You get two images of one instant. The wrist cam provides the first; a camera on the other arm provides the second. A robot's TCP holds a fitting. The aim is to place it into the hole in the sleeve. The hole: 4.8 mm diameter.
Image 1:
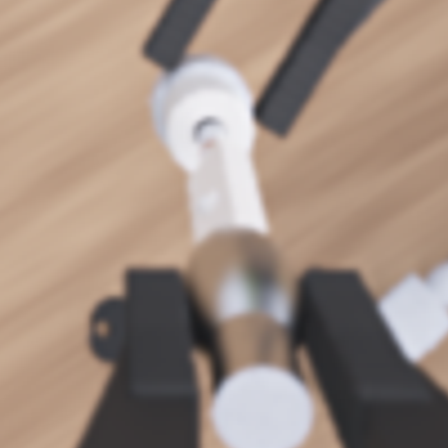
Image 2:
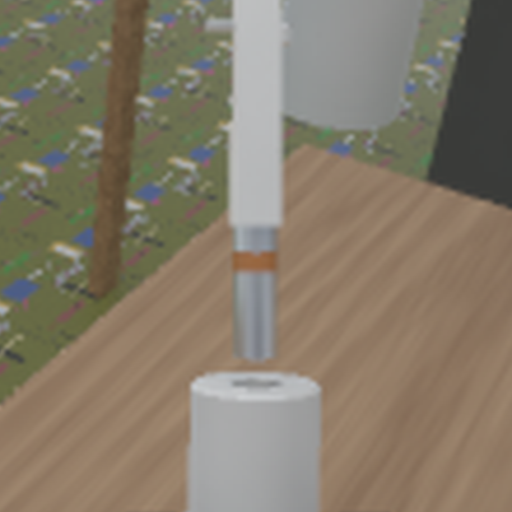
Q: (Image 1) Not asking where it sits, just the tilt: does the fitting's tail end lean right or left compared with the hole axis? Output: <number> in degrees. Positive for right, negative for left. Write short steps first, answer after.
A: Tip at (212, 137)
50 mm back along its center line: (238, 283)
If it were straight, that would be at (253, 258)
The difference has a component of 13.9 px left
At about 9.99 px/mm, that's 13.9 / 9.99 = 1.4 mm
Its tail end leans asin(1.4 / 50) = 2° that way, so its tip points right
Final answer: -2
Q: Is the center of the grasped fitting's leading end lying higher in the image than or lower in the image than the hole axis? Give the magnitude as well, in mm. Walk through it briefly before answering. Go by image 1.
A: Tip at (212, 137), hole at (209, 133)
Gap along the axis ≈ 2.5 mm
Pushed straight in, it lands at (210, 132)
Its miss has a component of 0.9 px up in the image
Scale that way ≈ 6.75 px/mm
Offset = 0.9 / 6.75 = 0.1 mm
Final answer: 0.1 mm higher
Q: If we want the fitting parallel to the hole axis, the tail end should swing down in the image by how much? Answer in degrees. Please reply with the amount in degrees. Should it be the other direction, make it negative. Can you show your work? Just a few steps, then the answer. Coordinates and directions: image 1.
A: Tip at (212, 137)
50 mm back along its center line: (238, 283)
If it were straight, that would be at (253, 258)
The difference has a component of 26.1 px down in the image
At about 9.54 px/mm, that's 26.1 / 9.54 = 2.7 mm
Its tail end leans asin(2.7 / 50) = 3° that way, so its tip points up in the image
Final answer: -3
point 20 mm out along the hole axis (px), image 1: (222, 171)
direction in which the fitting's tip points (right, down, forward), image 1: [0.06, -0.20, 0.98]
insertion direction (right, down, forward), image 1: [0.03, -0.14, 0.99]
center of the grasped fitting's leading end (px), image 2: (255, 357)
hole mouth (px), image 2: (255, 382)
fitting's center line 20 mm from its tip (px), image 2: (255, 148)
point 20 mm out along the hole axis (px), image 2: (257, 174)
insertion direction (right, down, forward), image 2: [0.00, 1.00, 0.08]
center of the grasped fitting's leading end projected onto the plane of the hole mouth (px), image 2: (254, 383)
